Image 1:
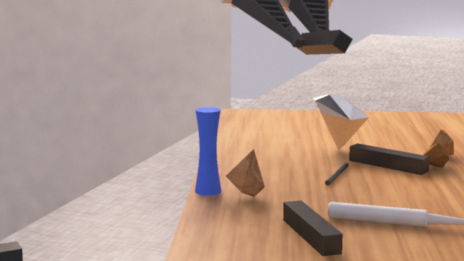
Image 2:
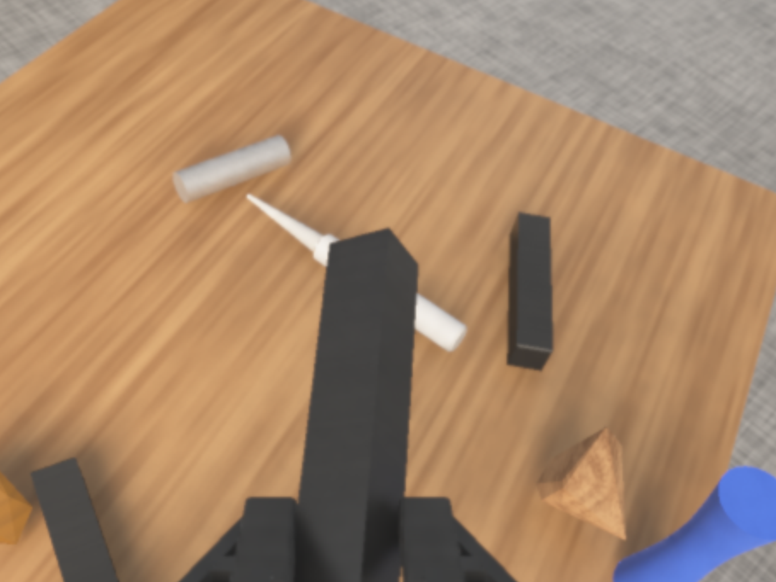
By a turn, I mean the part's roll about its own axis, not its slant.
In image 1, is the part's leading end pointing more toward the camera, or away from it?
toward
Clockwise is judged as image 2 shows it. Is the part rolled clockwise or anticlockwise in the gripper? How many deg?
anticlockwise, 30 degrees
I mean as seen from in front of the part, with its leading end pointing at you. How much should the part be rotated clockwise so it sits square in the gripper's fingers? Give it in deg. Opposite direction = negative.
-30
